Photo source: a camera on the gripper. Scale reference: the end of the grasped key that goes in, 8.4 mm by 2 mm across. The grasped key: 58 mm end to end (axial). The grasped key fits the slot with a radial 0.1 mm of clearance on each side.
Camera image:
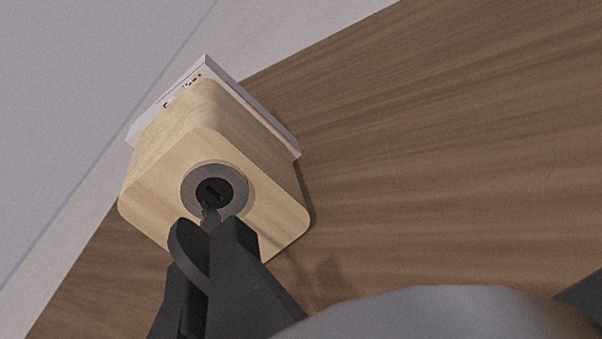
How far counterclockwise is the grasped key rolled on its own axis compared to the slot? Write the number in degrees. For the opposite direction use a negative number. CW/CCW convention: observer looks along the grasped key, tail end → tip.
2
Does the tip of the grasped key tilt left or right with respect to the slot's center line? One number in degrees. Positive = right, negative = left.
-1
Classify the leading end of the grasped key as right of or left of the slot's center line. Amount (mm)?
Left, 2 mm
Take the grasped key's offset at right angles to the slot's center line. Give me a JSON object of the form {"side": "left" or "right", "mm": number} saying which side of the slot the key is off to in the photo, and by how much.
{"side": "left", "mm": 2}
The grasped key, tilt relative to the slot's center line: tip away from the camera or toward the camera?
Away
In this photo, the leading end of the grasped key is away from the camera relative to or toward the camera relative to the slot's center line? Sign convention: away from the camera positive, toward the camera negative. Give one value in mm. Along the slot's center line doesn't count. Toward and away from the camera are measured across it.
-3
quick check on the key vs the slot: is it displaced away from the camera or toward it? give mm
toward the camera, 3 mm
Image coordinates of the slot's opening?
(214, 193)
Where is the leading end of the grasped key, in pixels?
(209, 206)
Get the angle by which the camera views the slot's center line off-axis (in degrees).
35 degrees
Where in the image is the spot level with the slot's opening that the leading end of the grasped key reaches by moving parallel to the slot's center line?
(210, 187)
